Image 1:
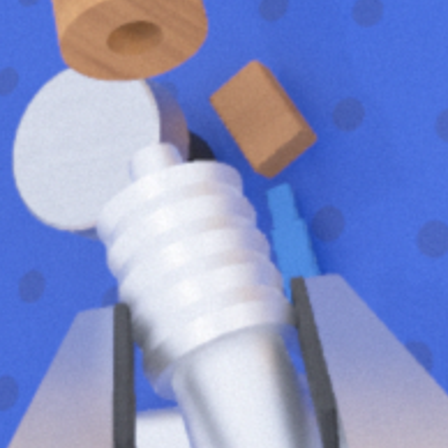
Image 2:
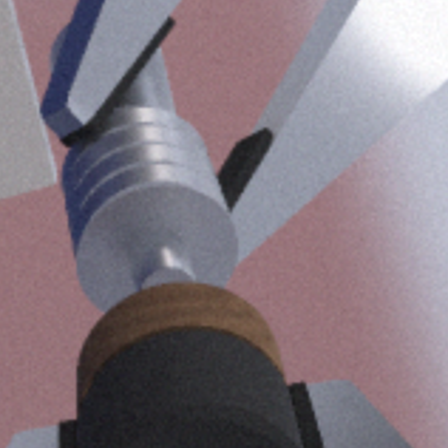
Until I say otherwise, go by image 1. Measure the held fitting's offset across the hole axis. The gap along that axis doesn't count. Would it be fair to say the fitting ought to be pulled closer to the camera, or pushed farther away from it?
pulled

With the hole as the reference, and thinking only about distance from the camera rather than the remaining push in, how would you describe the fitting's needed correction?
Closer to the camera

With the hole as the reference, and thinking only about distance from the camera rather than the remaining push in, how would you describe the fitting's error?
Further from the camera than the target

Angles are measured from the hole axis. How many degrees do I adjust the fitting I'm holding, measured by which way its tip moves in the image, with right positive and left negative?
8°

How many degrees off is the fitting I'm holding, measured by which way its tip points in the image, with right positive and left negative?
-8°

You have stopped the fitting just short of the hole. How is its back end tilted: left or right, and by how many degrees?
Right, 8°

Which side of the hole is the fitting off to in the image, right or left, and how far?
Left, 1.0 mm

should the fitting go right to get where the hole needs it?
yes
